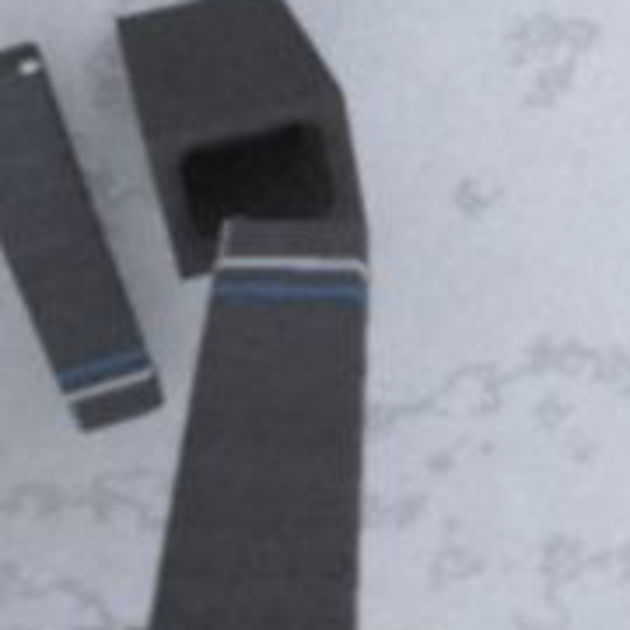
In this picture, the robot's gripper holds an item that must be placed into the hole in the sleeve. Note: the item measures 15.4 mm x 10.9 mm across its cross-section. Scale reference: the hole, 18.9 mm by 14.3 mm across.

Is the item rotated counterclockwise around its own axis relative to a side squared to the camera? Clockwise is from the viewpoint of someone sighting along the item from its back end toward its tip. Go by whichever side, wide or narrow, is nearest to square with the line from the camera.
Yes
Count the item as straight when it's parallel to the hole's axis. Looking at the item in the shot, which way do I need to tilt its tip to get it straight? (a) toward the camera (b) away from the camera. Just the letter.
b
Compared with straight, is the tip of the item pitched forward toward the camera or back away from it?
The tip is pitched forward toward the camera.
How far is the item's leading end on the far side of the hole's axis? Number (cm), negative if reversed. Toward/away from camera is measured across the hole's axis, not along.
-0.45
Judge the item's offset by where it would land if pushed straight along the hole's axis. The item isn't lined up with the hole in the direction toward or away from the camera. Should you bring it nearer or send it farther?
Farther
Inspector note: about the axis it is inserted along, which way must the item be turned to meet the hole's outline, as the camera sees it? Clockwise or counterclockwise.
counterclockwise
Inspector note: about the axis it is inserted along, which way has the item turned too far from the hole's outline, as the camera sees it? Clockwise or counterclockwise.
clockwise
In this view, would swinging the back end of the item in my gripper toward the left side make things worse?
Yes
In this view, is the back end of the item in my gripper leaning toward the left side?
Yes
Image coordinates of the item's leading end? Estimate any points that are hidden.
[296, 257]
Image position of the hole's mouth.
[260, 188]
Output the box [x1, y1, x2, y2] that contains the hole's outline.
[175, 119, 342, 255]
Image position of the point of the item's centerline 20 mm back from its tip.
[283, 381]
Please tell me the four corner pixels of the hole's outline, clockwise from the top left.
[175, 156], [324, 119], [342, 219], [199, 255]
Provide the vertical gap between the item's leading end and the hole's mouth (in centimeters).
2.58 cm
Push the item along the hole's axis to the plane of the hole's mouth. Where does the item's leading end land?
[252, 157]
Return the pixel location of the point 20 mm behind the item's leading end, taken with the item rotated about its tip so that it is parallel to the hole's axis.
[341, 357]
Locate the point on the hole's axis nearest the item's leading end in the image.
[305, 291]
